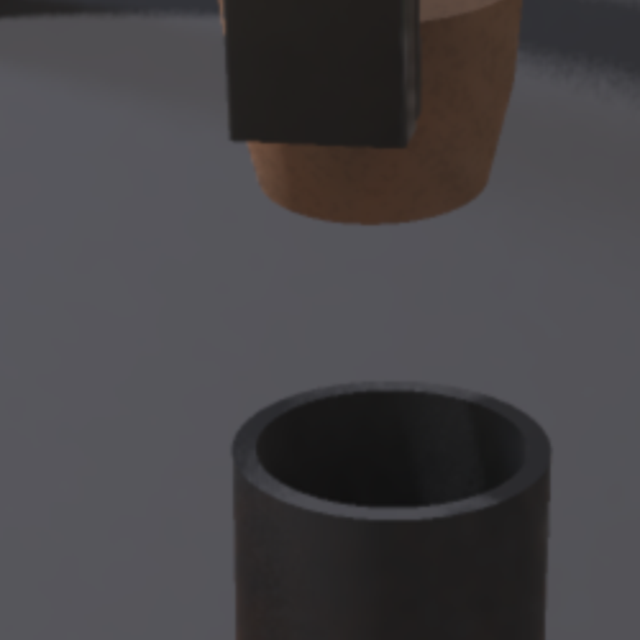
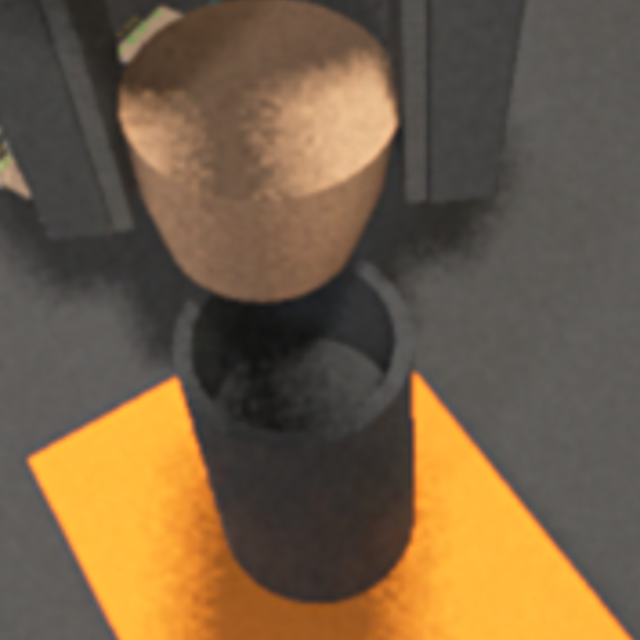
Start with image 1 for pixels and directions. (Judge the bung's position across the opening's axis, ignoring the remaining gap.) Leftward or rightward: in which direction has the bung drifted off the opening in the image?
Leftward
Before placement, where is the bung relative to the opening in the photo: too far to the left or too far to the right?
It's too far to the left.
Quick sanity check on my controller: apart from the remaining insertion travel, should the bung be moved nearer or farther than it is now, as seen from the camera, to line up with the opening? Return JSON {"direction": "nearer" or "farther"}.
{"direction": "nearer"}
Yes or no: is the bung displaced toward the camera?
No
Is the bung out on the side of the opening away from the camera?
Yes
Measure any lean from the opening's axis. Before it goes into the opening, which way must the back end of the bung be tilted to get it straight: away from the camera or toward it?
The back end must be tilted 5° away from the camera.
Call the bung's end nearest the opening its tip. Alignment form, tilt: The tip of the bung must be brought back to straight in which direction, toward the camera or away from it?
The tip must be brought back 5° toward the camera.
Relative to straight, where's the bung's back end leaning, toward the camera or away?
It's leaning toward the camera.
